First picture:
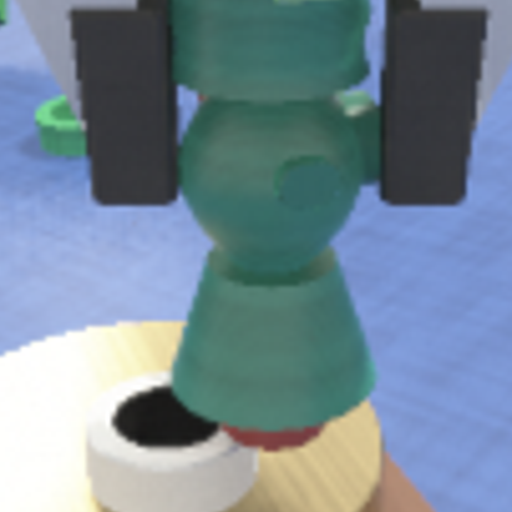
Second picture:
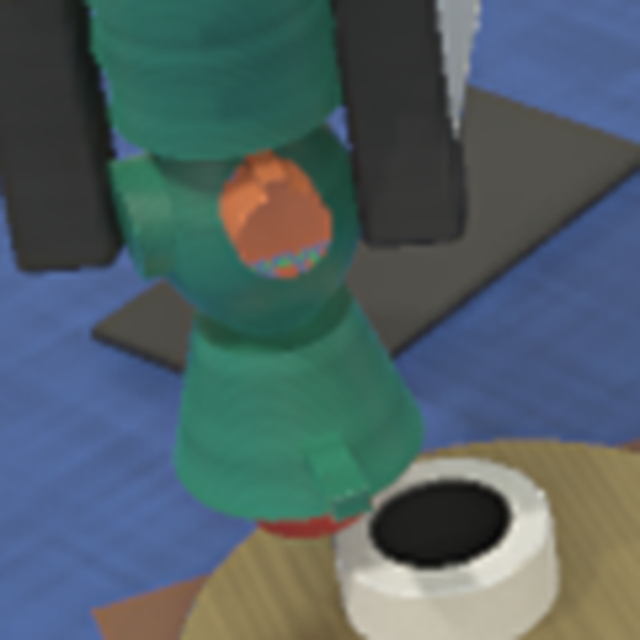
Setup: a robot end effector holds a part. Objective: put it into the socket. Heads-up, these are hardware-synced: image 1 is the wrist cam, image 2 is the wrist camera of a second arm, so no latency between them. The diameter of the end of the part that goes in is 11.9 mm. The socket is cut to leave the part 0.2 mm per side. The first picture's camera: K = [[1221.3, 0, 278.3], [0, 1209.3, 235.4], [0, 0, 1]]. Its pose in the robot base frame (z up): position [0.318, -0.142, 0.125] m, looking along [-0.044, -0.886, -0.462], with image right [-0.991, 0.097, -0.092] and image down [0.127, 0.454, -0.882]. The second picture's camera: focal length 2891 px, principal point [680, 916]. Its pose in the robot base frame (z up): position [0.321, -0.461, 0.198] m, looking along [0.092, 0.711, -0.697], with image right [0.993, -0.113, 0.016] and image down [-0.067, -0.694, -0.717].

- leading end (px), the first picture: [273, 420]
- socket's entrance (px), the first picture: [170, 415]
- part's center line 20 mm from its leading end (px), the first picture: [272, 256]
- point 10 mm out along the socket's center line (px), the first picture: [166, 338]
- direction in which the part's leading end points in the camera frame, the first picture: [0.01, 0.90, 0.43]
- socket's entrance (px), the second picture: [440, 523]
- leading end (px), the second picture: [311, 498]
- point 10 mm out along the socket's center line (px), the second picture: [425, 431]
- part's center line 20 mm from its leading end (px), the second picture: [272, 308]
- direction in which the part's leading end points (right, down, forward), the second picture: [0.07, 0.69, 0.72]
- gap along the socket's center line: 1 mm
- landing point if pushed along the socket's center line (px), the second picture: [313, 511]
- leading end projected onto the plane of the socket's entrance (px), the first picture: [273, 430]

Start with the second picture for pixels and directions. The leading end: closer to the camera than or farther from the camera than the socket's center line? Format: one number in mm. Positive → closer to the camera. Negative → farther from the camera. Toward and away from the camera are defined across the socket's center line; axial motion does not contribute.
-5

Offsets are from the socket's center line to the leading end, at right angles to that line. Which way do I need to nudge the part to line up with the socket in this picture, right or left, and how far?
Right, 11 mm

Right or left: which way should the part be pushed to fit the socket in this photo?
It should be pushed to the right.

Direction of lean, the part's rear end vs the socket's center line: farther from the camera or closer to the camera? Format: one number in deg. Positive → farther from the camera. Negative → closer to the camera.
0

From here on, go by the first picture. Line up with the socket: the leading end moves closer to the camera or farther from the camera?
farther

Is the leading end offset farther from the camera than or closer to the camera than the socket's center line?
closer
